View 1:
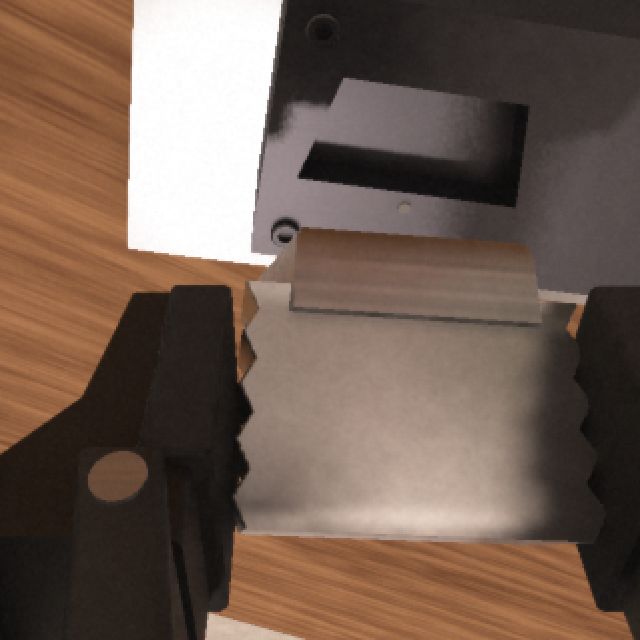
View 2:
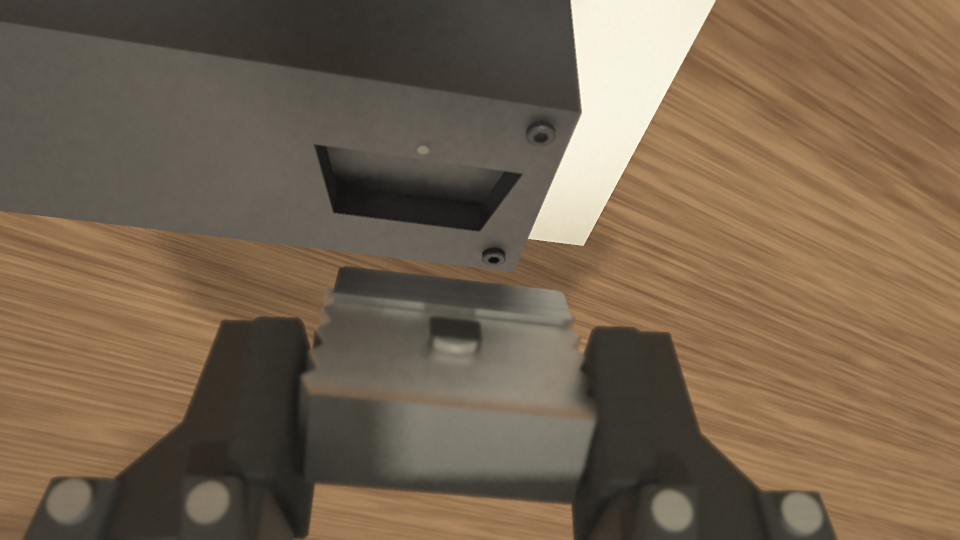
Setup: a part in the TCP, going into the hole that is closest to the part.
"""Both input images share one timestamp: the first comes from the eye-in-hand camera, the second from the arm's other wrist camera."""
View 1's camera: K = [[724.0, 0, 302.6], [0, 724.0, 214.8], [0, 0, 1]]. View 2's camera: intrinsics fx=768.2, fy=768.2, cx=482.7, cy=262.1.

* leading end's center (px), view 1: [398, 262]
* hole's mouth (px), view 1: [422, 144]
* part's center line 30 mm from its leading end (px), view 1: [406, 521]
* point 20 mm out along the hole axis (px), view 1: [442, 219]
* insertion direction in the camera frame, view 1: [0.00, -0.58, 0.82]
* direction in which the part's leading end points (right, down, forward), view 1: [0.03, -0.90, 0.44]
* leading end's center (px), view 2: [445, 322]
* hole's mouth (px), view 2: [414, 192]
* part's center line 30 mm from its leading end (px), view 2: [447, 443]
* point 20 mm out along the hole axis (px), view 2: [407, 283]
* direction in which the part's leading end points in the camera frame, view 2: [-0.05, -0.45, 0.89]
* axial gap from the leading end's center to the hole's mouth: 28.1 mm
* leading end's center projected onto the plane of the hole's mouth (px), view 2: [450, 190]
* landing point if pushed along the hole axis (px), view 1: [379, 150]

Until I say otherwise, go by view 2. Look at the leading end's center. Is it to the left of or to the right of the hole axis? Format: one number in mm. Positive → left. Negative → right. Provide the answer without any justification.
-6.6

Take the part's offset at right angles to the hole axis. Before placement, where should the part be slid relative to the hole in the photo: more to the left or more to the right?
It should be slid more to the left.

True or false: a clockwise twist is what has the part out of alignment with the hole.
False

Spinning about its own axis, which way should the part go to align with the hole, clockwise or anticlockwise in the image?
It should go clockwise.

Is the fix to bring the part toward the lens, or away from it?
Away from the lens, 1.2 mm.

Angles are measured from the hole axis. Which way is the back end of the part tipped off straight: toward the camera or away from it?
The back end is tipped toward the camera.

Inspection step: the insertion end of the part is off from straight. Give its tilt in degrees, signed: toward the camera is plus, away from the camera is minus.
-29°

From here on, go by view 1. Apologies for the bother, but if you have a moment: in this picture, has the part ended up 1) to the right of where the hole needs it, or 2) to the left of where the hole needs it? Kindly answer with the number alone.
2
